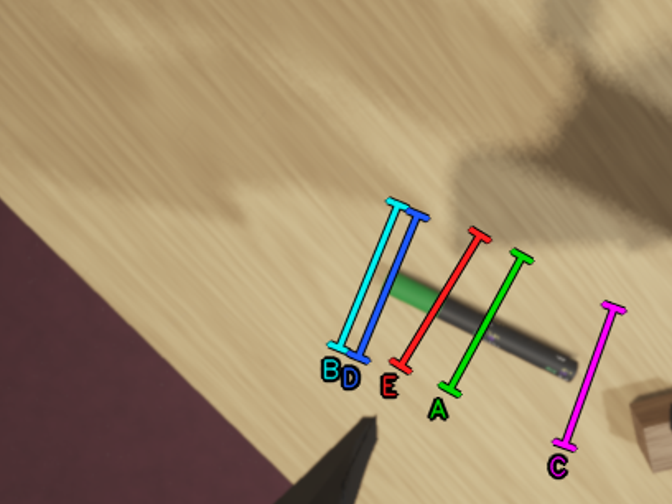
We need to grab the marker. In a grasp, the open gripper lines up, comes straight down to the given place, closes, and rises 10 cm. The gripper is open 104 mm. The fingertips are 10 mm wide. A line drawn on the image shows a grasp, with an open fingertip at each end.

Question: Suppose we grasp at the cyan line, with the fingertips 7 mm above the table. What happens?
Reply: The fingers miss it, and close on air.
